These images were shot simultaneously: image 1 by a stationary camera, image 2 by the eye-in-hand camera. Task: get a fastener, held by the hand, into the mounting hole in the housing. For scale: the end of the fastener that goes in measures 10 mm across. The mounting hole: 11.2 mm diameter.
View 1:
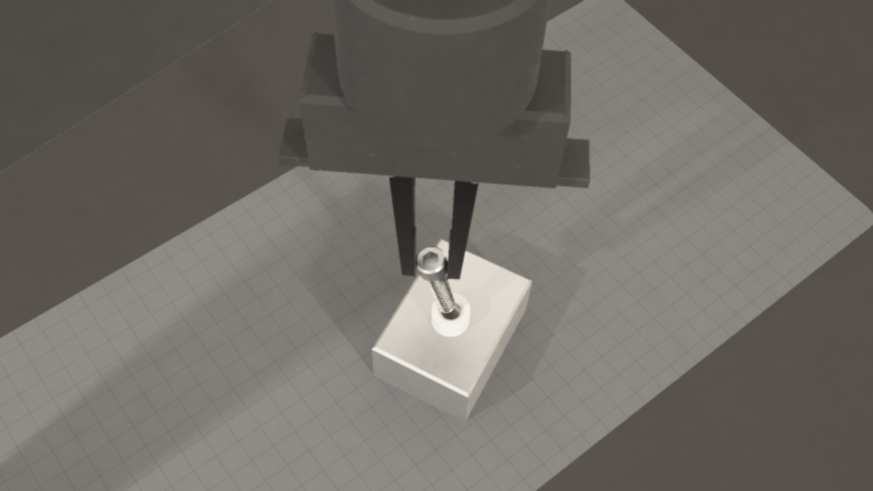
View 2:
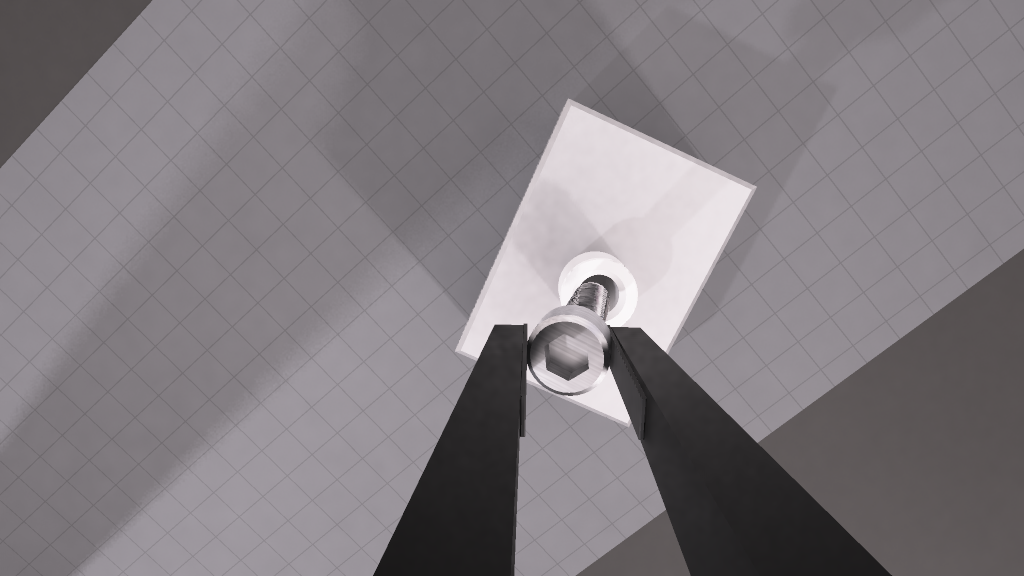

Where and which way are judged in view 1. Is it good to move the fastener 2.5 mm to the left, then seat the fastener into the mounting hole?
No. That move goes the wrong way. Tilt the fastener's rear end 11° to the right, pivoting on its tip. Move the fastener 2.5 mm to the right. Then push it straight in.
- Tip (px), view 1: (446, 305)
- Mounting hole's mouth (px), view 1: (451, 309)
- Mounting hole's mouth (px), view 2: (599, 296)
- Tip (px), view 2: (591, 300)
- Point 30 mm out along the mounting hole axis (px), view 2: (615, 326)
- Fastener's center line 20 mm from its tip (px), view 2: (583, 318)
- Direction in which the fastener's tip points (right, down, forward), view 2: [0.23, -0.20, 0.95]
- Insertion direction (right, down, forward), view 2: [0.03, -0.20, 0.98]
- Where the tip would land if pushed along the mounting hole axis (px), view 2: (589, 296)
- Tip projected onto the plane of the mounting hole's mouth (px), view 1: (446, 308)
